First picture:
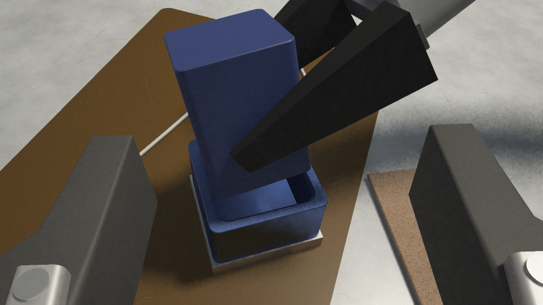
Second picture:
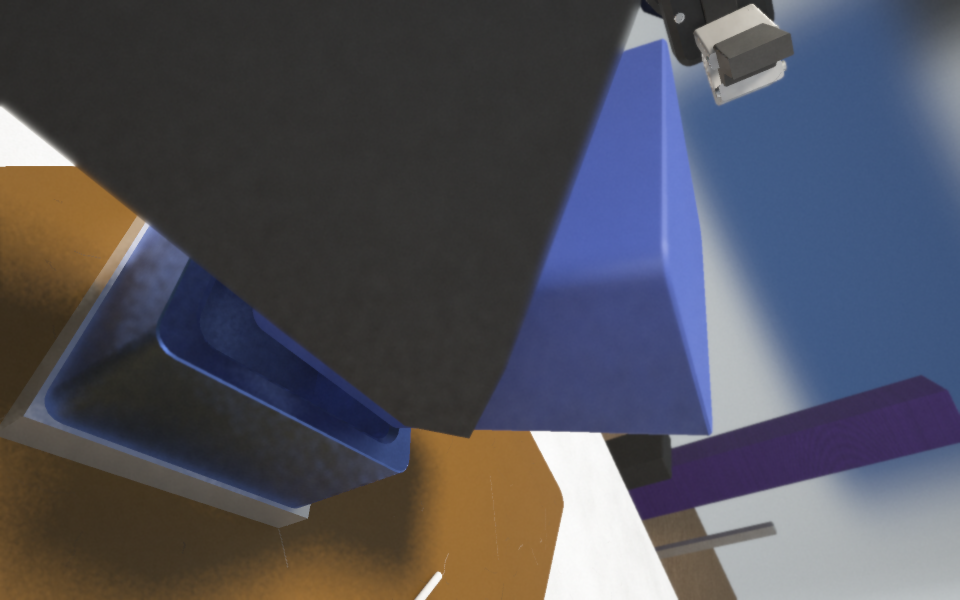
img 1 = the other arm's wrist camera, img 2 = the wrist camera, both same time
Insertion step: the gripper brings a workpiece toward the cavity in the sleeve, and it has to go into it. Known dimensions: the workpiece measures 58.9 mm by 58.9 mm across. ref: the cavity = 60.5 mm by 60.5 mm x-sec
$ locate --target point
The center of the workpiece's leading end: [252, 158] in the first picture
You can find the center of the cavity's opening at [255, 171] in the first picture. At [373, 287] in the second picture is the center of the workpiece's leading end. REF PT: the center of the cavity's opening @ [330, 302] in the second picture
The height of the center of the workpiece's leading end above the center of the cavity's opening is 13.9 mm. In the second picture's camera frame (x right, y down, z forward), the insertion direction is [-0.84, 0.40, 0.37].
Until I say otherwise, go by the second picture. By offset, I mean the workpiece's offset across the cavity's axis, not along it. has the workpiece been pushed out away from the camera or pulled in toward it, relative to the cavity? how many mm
pushed out away from the camera, 1.2 mm
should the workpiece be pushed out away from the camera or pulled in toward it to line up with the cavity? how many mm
pulled in toward the camera, 1.2 mm
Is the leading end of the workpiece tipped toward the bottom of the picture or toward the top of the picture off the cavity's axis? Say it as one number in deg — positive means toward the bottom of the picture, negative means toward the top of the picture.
-15.8
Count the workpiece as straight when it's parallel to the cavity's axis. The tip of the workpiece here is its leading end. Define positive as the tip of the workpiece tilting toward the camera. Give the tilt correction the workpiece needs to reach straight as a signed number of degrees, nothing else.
9.3
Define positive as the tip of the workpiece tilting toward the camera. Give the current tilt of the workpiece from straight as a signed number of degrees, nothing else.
-9.3
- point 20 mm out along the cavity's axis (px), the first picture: [256, 151]
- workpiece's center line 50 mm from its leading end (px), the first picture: [236, 87]
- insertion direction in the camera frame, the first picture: [-0.06, 0.64, 0.76]
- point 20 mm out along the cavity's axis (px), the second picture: [385, 273]
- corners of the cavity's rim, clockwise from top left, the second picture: [268, 165], [404, 286], [393, 443], [198, 332]
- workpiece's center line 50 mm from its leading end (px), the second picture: [546, 263]
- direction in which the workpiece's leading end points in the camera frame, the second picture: [-0.88, 0.10, 0.46]
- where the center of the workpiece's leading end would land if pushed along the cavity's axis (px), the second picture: [336, 307]
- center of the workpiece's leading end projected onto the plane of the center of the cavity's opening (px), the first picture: [251, 171]
